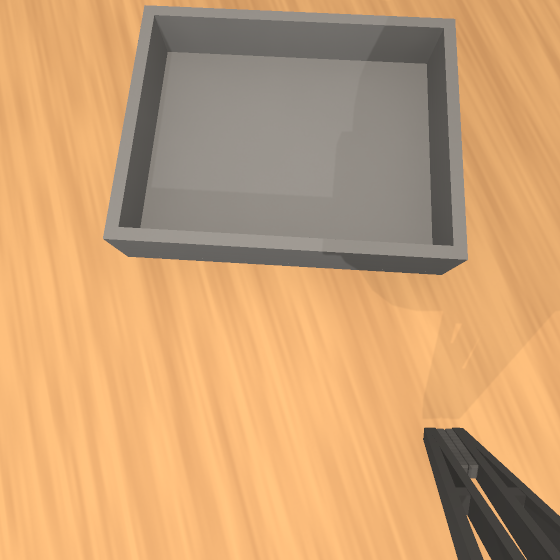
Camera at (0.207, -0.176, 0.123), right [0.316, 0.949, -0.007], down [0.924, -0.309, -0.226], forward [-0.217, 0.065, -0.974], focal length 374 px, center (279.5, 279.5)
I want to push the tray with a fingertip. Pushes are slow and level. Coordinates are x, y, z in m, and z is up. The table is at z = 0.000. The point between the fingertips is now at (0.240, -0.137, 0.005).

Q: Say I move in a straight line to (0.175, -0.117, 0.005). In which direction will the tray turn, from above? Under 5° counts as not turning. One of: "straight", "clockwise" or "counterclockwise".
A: counterclockwise
